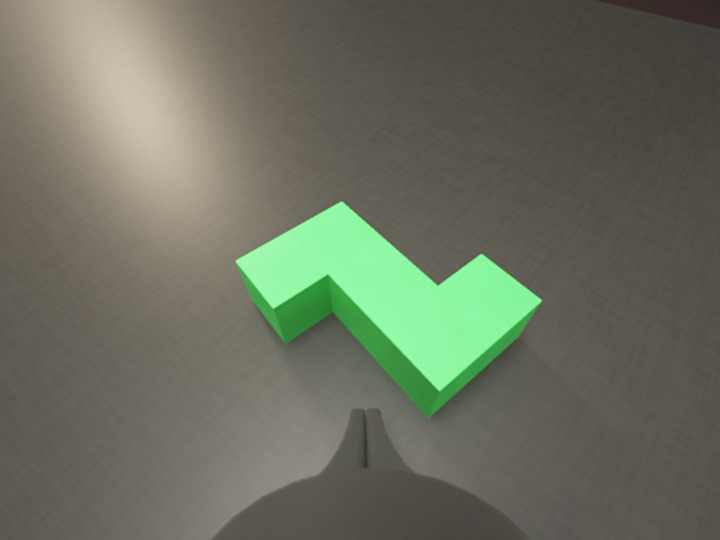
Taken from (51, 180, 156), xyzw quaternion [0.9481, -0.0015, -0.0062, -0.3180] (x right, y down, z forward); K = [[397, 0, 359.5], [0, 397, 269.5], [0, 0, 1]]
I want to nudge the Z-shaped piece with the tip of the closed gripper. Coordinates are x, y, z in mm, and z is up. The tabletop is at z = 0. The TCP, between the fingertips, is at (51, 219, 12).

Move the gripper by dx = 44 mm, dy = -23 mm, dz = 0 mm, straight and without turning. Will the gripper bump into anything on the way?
No.
